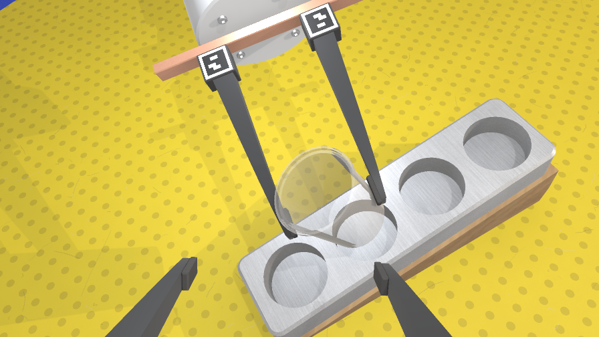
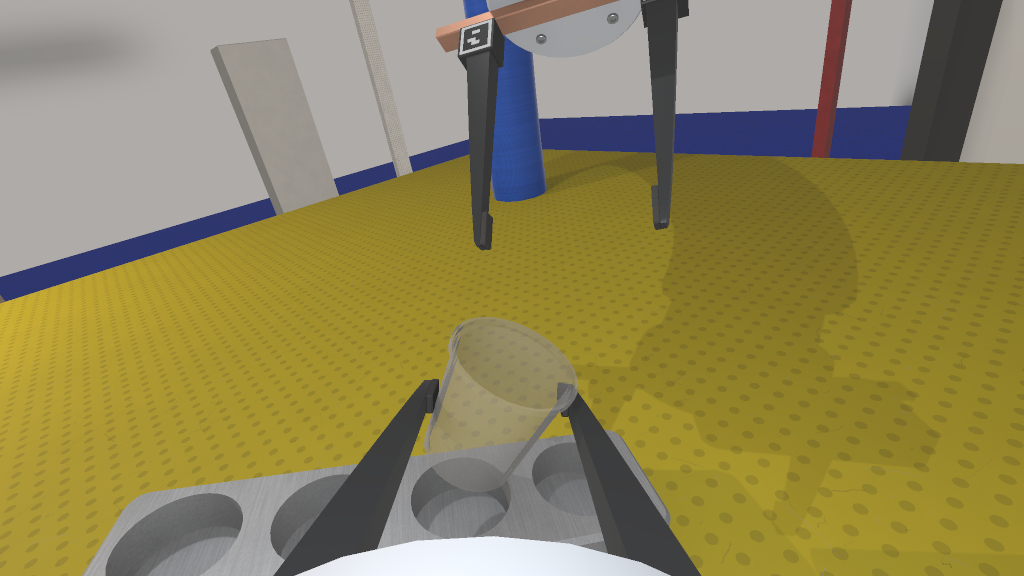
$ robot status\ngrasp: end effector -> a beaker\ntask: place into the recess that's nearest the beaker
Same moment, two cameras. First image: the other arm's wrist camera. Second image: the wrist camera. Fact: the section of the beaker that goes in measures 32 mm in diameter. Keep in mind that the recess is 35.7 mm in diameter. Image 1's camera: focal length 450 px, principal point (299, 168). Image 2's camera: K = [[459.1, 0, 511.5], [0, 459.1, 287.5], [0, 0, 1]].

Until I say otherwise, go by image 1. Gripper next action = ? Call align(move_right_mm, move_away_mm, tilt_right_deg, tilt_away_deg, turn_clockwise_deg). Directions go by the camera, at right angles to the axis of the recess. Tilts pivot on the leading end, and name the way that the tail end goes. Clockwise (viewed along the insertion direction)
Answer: align(2.8, 0.6, 20, -2, 0)
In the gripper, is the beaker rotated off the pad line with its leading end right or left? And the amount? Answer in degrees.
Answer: Right, 20°
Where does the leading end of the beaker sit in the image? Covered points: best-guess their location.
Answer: (355, 217)
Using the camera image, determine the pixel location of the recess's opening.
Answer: (364, 229)
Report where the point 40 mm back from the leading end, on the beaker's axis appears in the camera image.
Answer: (314, 190)
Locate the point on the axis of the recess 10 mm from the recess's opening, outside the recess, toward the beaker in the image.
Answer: (362, 222)
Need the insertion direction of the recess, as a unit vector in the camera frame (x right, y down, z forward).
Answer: [0.22, 0.48, 0.85]
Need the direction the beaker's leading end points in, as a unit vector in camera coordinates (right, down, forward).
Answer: [0.55, 0.38, 0.75]
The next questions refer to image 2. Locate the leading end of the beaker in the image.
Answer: (469, 450)
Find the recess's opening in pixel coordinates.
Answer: (461, 494)
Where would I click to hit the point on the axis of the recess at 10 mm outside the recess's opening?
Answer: (461, 473)
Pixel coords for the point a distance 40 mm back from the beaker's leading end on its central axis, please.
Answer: (514, 363)
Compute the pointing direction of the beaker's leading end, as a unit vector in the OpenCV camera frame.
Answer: [-0.38, 0.82, 0.44]
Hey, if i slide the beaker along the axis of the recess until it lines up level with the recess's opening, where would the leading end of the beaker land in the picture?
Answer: (469, 493)
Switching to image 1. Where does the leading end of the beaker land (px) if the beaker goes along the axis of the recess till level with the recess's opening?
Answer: (359, 231)
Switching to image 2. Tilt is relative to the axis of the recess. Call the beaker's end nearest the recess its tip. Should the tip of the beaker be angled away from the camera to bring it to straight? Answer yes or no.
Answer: no
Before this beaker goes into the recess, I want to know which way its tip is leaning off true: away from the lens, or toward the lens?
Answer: Away from the lens
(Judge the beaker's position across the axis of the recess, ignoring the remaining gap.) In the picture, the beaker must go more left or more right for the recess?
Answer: More left
